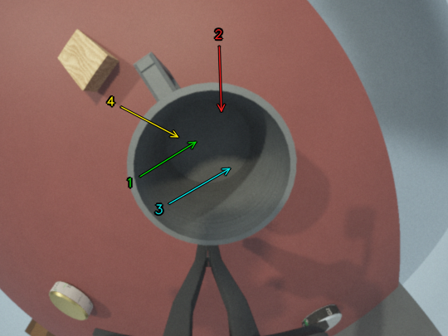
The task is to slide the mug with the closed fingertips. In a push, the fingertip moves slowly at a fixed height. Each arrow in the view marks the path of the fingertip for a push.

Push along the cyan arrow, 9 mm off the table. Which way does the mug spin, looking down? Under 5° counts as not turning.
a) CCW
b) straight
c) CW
a
